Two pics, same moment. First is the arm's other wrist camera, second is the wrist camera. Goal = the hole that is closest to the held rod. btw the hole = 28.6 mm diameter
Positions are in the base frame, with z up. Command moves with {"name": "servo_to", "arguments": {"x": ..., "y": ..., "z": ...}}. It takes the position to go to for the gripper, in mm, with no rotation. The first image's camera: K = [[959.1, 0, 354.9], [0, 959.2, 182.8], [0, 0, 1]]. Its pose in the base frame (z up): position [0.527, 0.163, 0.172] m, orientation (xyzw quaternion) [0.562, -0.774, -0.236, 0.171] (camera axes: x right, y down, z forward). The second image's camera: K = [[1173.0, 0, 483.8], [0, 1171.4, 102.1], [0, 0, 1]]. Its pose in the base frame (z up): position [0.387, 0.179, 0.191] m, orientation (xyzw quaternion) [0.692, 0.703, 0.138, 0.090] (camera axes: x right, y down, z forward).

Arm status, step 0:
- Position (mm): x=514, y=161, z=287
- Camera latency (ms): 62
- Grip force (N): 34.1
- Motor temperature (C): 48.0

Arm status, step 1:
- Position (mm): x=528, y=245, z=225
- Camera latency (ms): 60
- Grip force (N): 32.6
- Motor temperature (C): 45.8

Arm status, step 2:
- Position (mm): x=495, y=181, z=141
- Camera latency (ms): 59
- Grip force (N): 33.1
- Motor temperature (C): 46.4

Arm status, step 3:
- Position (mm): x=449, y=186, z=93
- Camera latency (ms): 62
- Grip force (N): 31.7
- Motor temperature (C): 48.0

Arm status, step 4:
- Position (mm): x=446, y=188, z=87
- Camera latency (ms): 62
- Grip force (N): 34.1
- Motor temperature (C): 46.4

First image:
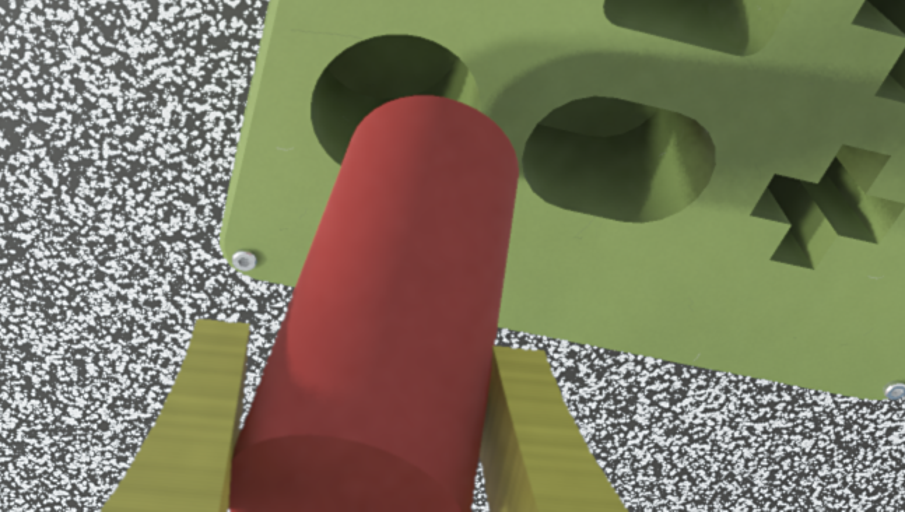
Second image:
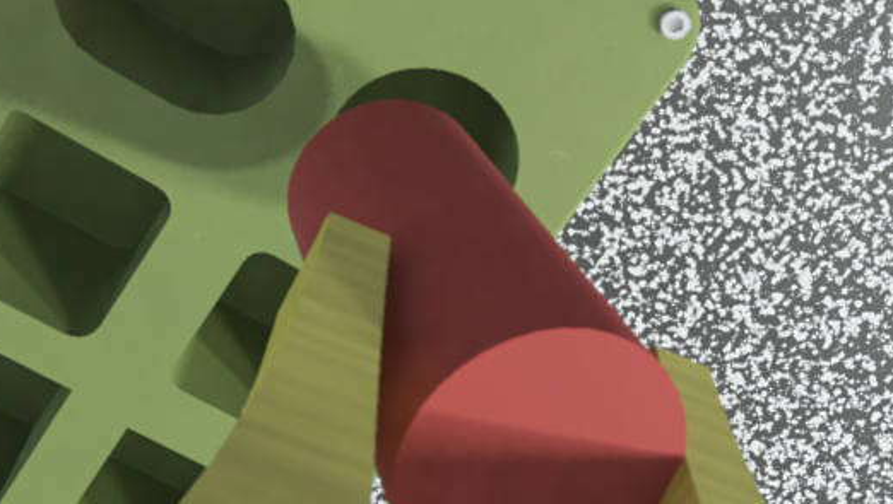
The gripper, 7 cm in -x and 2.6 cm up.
{"name": "servo_to", "arguments": {"x": 376, "y": 188, "z": 113}}

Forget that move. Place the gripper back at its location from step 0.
{"name": "servo_to", "arguments": {"x": 514, "y": 161, "z": 287}}

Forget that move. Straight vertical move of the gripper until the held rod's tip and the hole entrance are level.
{"name": "servo_to", "arguments": {"x": 446, "y": 188, "z": 70}}
